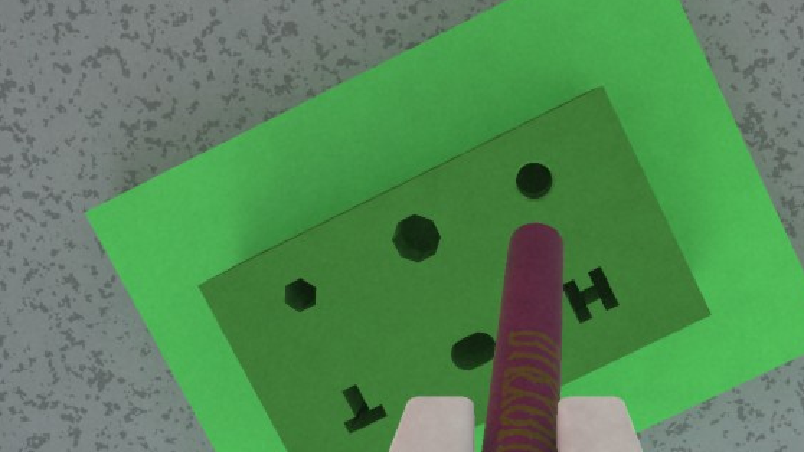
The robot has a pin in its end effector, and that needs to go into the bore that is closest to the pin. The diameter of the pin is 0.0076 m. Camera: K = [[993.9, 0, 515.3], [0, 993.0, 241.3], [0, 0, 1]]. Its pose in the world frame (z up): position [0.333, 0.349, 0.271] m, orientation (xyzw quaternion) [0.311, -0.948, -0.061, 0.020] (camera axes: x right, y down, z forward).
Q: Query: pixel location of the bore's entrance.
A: [534, 180]

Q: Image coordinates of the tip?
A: [536, 247]

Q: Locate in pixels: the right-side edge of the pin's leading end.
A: [564, 248]

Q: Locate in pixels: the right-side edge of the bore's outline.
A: [552, 180]

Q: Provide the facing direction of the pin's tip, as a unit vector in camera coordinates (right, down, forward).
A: [0.05, -0.46, 0.89]

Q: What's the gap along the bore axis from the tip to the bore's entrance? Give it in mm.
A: Can't tell exactly when looking along the axis: probably 81 to 104 mm. A side view would settle it.

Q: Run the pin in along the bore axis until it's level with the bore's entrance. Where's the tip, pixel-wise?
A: [528, 196]

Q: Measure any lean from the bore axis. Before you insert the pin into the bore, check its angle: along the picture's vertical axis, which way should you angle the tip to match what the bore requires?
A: Down

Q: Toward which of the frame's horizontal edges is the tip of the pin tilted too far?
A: Toward the top edge

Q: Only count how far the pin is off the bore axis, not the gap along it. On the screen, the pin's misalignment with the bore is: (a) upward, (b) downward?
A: (b) downward

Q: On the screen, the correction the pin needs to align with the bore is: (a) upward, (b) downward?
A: (a) upward

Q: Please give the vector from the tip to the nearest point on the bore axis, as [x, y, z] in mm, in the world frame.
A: [1.0, -3.5, 0.0]

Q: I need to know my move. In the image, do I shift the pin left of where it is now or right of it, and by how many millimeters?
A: Right of it, 1.3 mm

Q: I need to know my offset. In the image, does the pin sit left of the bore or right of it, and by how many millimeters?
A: Left of it, 1.3 mm

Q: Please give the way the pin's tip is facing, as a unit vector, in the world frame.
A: [0.16, -0.31, -0.94]

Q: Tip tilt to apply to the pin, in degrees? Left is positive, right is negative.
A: +3°

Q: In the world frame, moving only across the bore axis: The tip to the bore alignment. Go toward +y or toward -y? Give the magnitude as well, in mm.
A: 3.5 mm -y

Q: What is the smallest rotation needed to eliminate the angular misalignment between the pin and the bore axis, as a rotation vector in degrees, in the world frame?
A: [18, 9, 0]
